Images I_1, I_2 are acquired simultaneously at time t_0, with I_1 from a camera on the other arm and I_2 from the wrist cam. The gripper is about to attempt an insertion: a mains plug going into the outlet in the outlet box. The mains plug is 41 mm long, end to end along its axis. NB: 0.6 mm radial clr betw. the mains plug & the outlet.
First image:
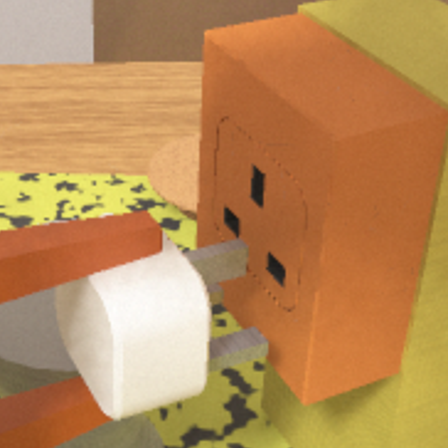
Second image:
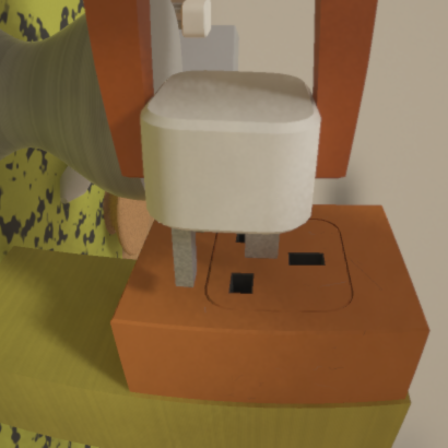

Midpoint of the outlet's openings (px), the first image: (255, 212)
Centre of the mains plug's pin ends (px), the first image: (242, 282)
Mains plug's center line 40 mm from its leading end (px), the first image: (87, 323)
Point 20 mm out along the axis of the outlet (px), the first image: (182, 232)
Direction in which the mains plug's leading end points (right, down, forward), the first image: [0.91, -0.20, 0.37]
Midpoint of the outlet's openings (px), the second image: (279, 258)
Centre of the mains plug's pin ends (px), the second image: (230, 253)
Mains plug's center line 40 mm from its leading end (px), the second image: (233, 97)
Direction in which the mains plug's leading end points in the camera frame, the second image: [-0.04, 0.93, 0.37]
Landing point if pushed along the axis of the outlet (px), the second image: (231, 277)
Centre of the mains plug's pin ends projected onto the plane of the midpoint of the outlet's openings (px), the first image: (270, 273)
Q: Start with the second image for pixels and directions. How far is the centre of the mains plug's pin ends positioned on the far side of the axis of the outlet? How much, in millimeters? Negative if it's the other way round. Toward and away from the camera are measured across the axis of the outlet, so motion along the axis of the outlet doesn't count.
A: -8.6
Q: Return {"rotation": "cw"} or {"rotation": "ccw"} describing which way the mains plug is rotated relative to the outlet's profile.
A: {"rotation": "ccw"}
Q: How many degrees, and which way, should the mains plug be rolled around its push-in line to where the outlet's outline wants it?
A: 2° clockwise.
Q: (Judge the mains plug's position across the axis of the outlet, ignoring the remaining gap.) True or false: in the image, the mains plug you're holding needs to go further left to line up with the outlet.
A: False
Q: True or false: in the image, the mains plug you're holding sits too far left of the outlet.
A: True
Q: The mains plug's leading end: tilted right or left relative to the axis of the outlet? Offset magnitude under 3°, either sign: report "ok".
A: ok
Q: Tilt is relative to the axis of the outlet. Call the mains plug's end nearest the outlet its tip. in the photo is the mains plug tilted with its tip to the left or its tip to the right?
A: left
